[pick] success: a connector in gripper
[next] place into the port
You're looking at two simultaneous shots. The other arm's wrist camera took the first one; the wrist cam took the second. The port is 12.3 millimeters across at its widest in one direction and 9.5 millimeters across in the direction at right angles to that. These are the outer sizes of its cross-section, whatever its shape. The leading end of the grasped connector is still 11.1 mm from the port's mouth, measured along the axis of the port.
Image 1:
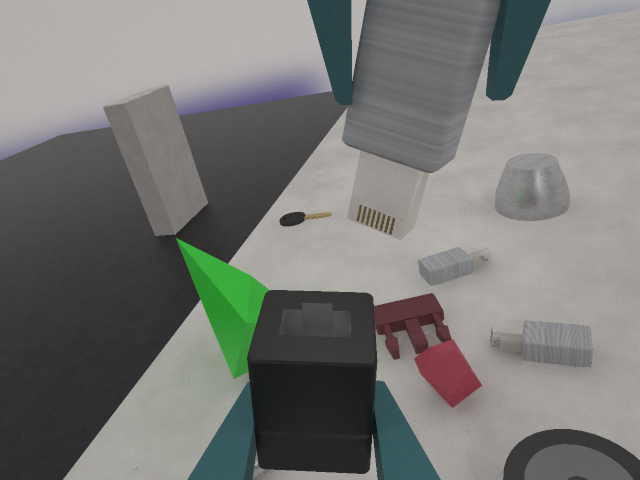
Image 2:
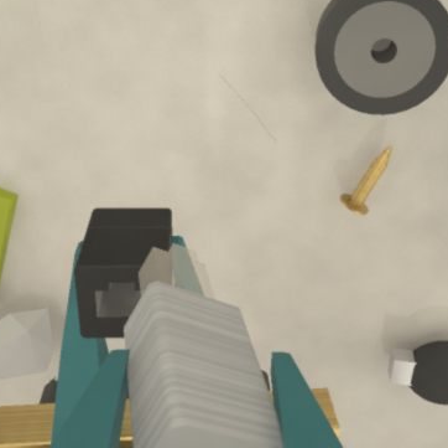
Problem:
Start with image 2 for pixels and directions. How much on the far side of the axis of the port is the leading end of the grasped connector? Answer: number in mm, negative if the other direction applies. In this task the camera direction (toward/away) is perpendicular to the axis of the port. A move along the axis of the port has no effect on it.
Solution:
-18.7

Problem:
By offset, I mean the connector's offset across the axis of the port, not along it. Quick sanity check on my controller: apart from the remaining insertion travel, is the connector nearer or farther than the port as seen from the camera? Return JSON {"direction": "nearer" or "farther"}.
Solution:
{"direction": "nearer"}

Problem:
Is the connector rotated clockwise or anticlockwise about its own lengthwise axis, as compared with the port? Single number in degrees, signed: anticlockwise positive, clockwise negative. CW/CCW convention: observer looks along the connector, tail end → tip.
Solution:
-28

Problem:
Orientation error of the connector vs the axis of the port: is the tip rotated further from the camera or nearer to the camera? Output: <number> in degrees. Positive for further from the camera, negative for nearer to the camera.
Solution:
0

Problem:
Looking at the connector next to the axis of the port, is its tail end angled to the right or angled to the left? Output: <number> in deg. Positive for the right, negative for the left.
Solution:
9

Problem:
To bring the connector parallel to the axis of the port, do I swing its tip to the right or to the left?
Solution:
right
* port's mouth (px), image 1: [315, 322]
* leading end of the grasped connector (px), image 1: [380, 224]
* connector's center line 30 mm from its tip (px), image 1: [418, 65]
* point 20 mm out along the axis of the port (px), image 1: [314, 220]
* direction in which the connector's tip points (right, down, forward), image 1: [-0.15, 0.85, 0.50]
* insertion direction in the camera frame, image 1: [0.00, 0.88, 0.48]
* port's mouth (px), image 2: [123, 303]
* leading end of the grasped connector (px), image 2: [171, 268]
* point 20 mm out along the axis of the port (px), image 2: [112, 369]
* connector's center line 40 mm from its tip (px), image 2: [208, 440]
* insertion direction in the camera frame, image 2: [-0.02, -0.40, 0.92]
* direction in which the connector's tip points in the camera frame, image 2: [-0.17, -0.42, 0.89]
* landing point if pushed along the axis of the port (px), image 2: [173, 238]
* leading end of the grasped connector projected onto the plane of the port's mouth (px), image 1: [377, 272]

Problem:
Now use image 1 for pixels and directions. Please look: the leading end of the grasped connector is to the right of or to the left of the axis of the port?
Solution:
right

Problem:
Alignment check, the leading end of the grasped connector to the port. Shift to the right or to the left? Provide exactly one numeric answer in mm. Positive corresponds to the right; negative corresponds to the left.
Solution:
-11.5
